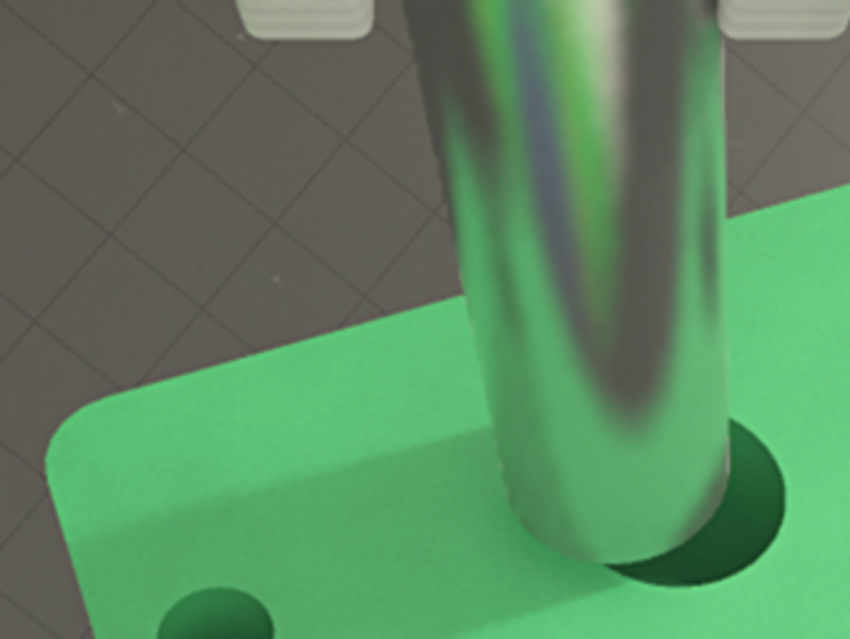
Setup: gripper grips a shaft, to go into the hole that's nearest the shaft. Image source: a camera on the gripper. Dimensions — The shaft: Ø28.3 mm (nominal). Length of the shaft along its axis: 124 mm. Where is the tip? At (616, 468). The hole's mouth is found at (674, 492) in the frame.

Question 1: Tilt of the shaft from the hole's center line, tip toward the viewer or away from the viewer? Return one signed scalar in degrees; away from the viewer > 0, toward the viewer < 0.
1
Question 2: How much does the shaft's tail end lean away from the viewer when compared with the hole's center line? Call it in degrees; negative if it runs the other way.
-1
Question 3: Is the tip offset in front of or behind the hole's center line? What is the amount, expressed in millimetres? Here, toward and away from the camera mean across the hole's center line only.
Behind, 0.2 mm
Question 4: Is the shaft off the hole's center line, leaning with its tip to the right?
Yes
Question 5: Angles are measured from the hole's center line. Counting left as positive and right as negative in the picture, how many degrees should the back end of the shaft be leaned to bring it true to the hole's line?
-7°
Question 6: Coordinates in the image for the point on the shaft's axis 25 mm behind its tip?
(601, 335)
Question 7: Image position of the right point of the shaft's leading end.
(729, 472)
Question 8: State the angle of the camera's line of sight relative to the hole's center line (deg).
36°
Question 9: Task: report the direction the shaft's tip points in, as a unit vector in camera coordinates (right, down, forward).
[0.12, 0.45, 0.88]
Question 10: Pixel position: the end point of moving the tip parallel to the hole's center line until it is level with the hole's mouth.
(614, 485)
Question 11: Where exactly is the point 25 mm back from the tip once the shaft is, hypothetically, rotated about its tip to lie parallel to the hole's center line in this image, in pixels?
(627, 334)
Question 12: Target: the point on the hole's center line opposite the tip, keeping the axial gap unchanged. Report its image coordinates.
(676, 476)
